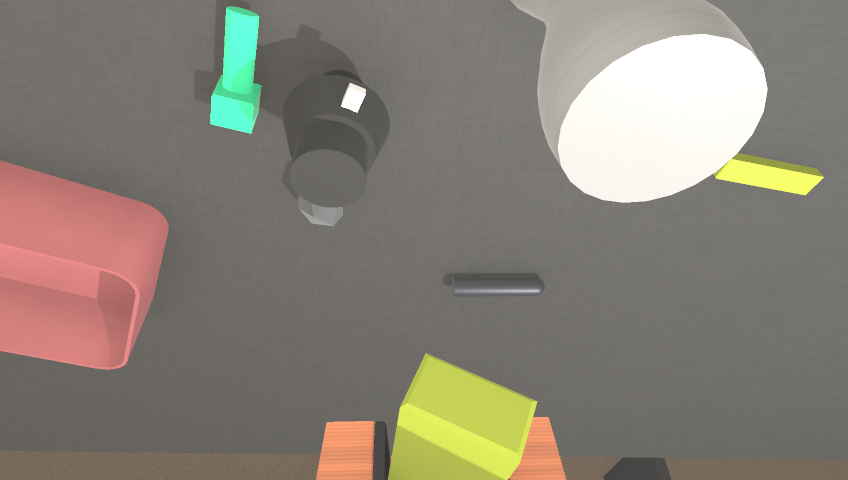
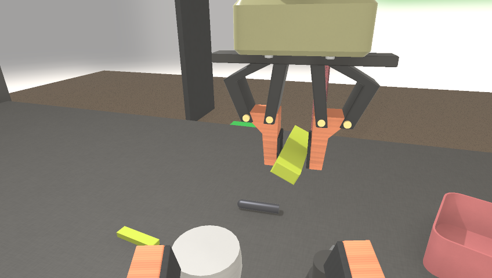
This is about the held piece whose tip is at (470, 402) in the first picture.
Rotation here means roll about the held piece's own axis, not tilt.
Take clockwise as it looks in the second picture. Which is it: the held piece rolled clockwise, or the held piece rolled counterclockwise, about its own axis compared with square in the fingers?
Clockwise

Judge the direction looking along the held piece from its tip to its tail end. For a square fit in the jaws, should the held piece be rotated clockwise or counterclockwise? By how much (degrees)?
Counterclockwise, 25 degrees

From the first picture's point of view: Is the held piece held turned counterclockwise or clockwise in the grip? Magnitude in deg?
Clockwise, 25 degrees

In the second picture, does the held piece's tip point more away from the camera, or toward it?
Toward
